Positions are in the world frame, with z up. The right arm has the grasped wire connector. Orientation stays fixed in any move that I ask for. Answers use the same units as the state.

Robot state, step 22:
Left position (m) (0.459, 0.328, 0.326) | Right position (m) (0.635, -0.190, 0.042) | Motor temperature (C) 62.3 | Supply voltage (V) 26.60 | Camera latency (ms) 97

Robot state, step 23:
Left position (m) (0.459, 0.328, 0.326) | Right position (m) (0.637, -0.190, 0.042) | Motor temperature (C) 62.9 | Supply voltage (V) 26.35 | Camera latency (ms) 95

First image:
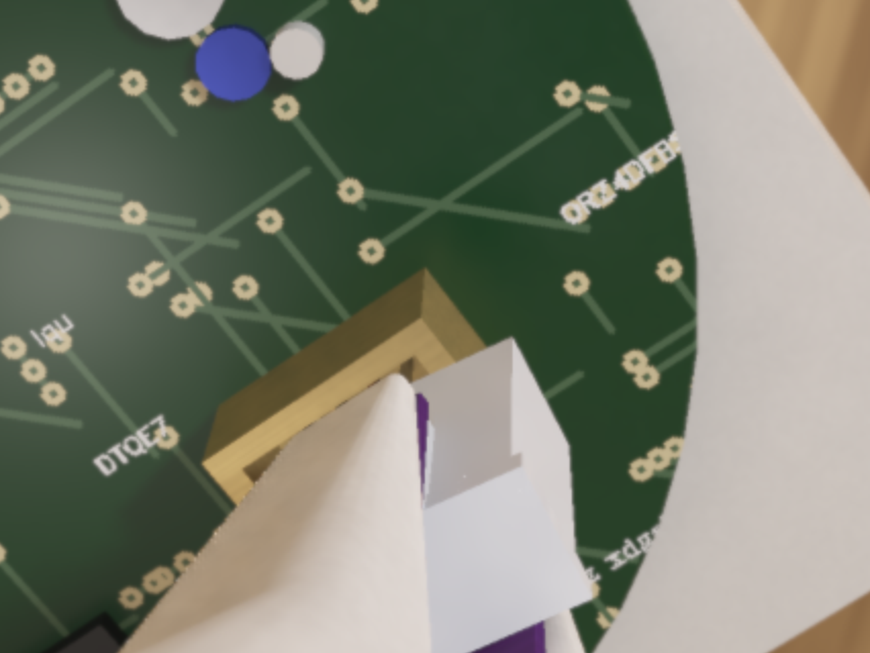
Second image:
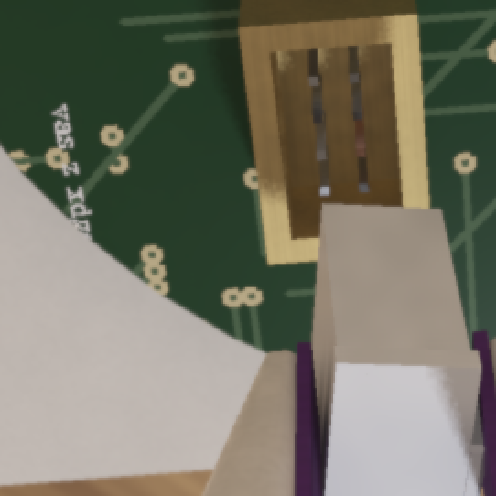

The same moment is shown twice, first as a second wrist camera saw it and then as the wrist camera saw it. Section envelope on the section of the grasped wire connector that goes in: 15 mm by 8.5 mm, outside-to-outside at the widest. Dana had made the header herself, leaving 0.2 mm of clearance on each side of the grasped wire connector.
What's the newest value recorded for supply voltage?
26.35 V

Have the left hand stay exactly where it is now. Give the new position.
(0.459, 0.328, 0.326)

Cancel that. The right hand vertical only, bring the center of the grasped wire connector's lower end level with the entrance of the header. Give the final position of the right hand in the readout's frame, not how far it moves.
(0.637, -0.190, 0.033)
